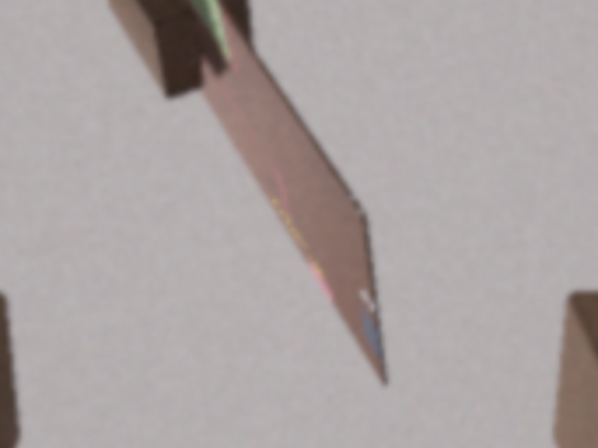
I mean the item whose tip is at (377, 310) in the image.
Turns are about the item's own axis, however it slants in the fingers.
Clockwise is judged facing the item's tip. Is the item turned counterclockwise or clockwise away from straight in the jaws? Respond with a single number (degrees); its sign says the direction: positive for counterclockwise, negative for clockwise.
6

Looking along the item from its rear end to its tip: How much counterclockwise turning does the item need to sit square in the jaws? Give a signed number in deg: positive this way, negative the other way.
6

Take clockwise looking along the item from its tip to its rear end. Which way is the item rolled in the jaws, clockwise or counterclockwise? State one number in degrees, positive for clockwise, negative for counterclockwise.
-6

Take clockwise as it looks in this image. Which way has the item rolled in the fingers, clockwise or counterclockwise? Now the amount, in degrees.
6° counterclockwise
